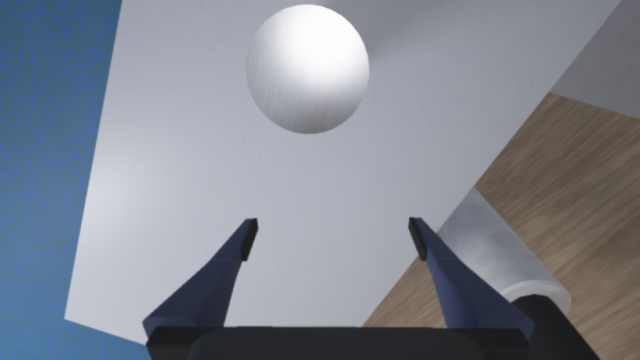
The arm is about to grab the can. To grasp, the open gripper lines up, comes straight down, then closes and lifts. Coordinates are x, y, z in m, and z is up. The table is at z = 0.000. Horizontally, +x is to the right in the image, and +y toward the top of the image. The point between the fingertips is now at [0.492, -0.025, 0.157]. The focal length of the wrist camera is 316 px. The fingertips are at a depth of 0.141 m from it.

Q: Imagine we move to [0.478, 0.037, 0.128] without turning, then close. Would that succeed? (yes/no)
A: yes

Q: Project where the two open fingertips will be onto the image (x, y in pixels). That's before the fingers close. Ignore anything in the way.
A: [227, 72] and [377, 68]

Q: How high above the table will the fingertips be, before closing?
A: 0.128 m

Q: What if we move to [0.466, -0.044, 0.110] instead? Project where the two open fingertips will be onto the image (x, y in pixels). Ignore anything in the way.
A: [233, 205] and [342, 204]

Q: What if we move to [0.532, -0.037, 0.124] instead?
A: [342, 209] and [464, 208]

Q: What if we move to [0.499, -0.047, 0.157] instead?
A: [275, 262] and [416, 261]

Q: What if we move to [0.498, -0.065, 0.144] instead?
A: [280, 271] and [404, 271]

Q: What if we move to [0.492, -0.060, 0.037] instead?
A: [291, 179] and [371, 178]

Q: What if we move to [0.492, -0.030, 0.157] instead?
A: [259, 233] and [406, 232]
